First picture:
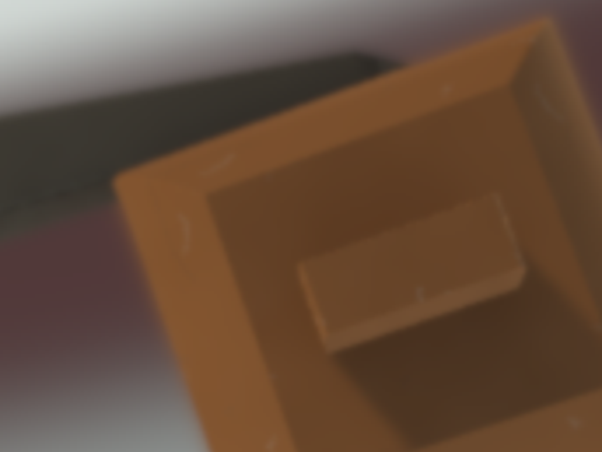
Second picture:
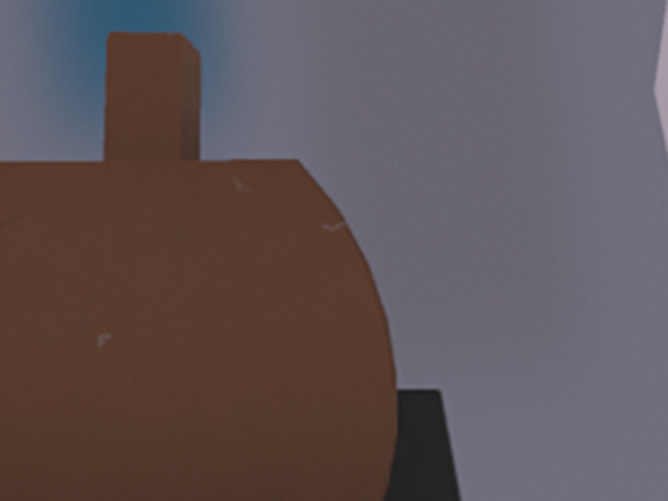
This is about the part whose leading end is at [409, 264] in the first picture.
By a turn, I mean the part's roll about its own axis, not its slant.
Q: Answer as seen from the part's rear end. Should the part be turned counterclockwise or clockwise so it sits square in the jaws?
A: counterclockwise
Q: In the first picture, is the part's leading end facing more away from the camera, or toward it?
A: toward
